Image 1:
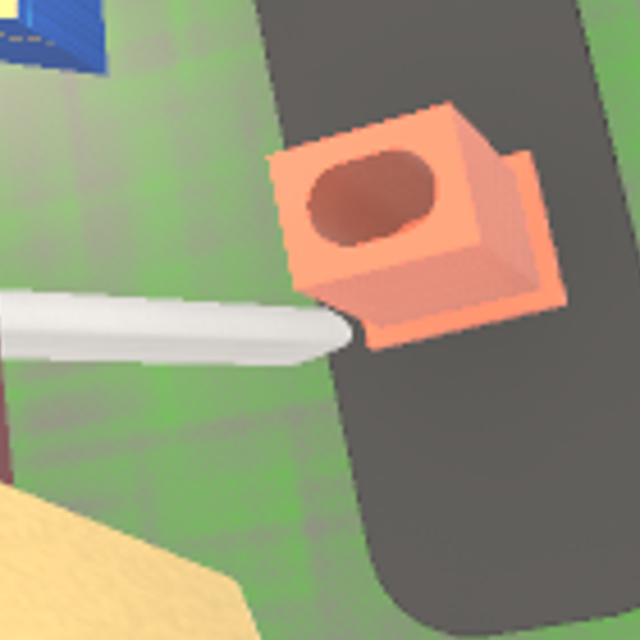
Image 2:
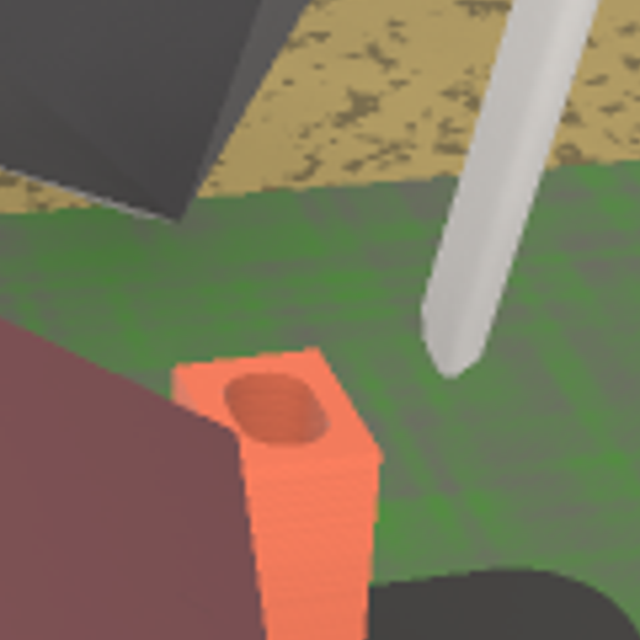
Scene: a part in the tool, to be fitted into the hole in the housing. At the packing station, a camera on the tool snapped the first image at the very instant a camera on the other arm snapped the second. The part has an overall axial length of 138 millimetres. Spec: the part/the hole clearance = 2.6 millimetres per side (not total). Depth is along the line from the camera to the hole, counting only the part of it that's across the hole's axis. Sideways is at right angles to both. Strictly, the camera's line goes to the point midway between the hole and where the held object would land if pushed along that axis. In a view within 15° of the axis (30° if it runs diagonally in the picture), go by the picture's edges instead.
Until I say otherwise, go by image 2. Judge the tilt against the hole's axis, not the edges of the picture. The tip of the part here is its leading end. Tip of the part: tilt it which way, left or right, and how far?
7° to the right

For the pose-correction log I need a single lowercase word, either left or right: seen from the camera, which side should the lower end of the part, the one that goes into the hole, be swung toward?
right

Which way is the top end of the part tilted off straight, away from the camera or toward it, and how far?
Toward the camera, 19 degrees

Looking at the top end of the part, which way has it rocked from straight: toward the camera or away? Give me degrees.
Toward the camera, 19°

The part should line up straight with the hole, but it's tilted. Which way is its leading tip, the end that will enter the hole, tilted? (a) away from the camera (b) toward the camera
a

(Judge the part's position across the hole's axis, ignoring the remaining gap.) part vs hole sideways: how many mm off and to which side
16 mm, right

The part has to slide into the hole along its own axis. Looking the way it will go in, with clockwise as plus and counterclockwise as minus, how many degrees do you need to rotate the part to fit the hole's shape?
+6°

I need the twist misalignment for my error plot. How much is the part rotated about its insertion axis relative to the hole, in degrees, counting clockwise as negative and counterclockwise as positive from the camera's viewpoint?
6°

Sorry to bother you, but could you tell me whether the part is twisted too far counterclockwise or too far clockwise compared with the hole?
Counterclockwise
